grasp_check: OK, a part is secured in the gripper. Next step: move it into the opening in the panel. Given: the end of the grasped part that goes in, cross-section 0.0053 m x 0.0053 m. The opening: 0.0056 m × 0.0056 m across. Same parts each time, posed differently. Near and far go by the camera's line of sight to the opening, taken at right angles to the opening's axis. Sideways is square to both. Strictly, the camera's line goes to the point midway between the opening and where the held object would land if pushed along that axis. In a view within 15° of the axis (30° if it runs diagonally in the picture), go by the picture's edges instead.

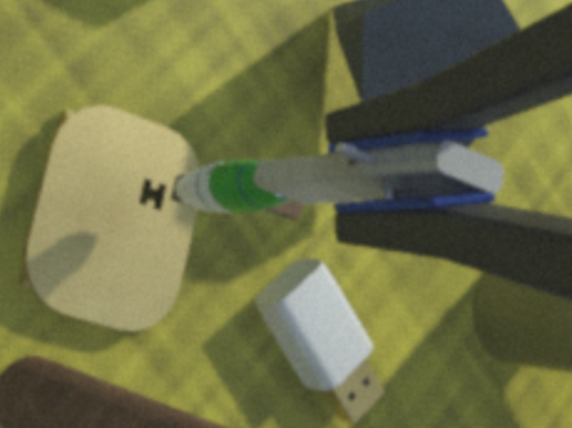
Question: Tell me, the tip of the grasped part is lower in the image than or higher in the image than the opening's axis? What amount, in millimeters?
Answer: 0.0 mm

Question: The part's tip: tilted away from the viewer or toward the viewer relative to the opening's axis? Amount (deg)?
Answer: 0°

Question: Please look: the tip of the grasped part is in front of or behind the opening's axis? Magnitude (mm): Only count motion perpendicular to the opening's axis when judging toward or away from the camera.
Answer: 0.1 mm in front

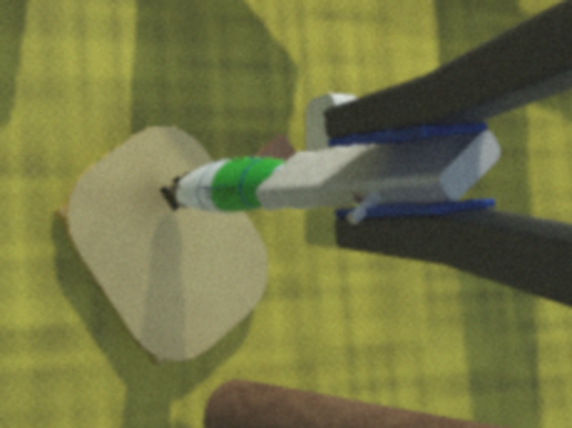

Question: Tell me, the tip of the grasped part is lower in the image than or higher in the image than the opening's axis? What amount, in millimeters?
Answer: 0.6 mm higher

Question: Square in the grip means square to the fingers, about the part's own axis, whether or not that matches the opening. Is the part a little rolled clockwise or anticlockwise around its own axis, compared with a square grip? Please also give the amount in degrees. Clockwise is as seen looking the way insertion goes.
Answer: 31° anticlockwise

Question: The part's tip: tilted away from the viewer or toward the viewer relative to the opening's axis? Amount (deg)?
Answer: 2° toward

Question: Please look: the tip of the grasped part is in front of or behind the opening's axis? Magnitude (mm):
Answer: 1.4 mm in front

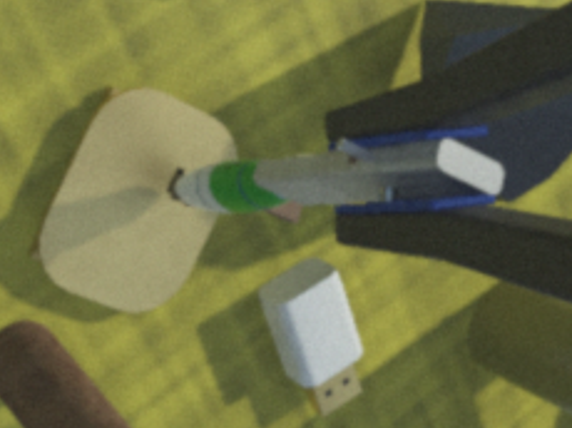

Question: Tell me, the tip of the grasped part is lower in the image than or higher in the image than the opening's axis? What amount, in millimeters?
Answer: 1.9 mm lower

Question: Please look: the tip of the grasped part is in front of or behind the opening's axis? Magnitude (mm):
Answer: 2.0 mm in front

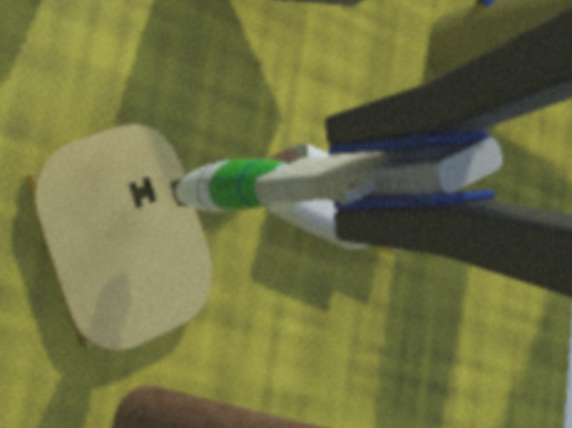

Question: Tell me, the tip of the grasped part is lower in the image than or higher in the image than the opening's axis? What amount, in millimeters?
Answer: 0.8 mm lower

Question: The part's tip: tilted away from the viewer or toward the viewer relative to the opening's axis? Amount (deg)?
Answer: 2° away

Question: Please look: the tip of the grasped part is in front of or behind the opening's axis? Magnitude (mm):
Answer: 1.5 mm behind

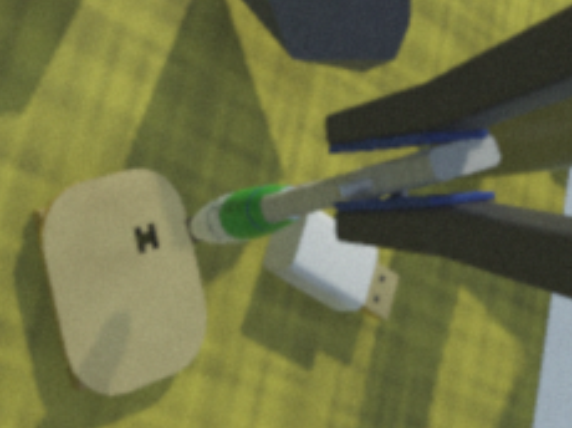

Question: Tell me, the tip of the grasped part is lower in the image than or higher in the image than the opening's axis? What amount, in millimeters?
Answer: 1.4 mm higher

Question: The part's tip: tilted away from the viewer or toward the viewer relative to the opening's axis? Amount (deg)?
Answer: 9° away

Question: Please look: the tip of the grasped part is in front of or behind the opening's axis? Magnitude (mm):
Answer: 3.6 mm behind

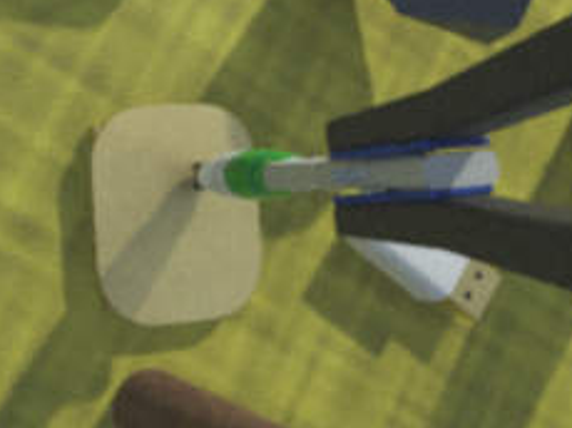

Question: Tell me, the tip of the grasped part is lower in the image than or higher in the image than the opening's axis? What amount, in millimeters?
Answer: 0.0 mm

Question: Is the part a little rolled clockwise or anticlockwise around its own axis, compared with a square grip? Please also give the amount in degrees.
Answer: 0°

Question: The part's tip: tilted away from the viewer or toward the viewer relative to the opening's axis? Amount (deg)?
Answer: 0°

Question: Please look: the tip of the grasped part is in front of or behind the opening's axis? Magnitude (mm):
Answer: 1.5 mm in front

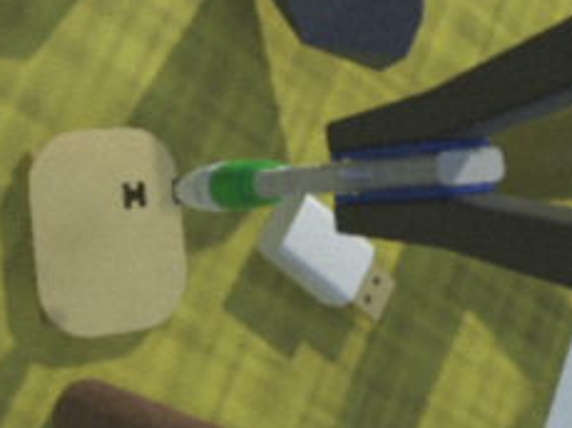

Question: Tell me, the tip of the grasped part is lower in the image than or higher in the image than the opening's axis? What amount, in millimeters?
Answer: 0.0 mm

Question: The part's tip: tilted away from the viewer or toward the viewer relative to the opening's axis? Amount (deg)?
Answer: 0°

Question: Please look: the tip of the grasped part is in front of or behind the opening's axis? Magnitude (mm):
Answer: 0.0 mm

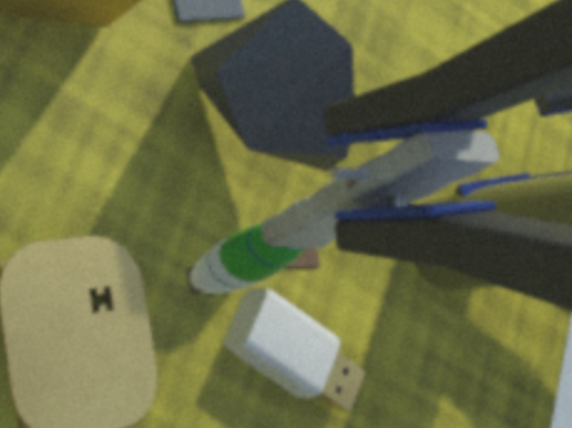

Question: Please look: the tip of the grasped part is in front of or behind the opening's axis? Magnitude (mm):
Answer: 3.4 mm behind
